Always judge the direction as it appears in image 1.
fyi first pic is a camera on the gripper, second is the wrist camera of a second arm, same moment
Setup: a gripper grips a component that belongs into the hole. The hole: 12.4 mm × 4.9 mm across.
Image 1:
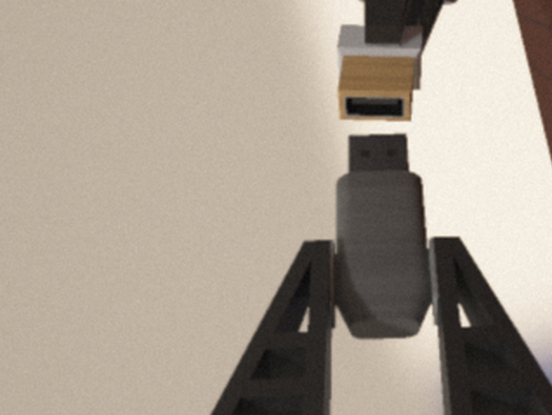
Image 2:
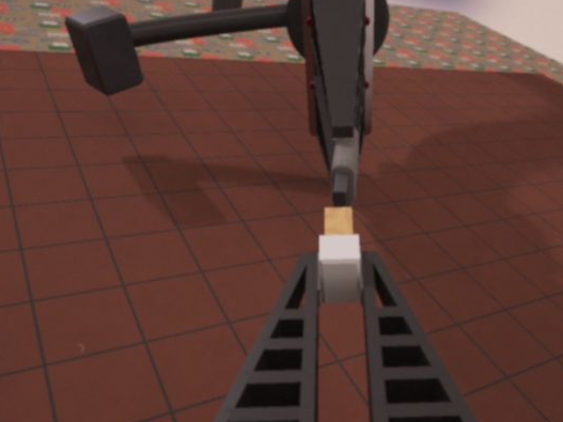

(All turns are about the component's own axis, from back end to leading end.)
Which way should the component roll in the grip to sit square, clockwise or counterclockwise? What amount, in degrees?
0°
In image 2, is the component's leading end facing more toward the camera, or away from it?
toward
